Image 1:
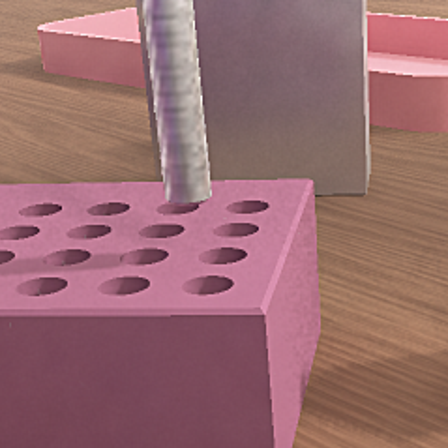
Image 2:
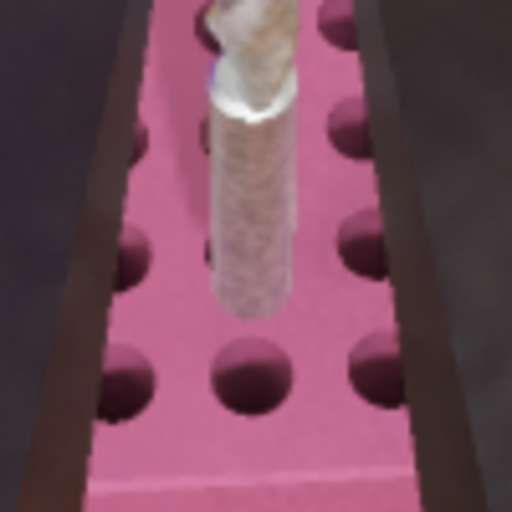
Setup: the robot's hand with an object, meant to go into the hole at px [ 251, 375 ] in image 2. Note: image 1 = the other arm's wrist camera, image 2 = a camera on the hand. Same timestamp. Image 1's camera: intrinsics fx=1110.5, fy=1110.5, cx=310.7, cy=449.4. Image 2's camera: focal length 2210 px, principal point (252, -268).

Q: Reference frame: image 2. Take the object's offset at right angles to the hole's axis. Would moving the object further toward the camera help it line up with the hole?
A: Yes

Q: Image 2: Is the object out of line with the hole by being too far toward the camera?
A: No

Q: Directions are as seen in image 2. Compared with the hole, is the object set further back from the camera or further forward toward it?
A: Further back
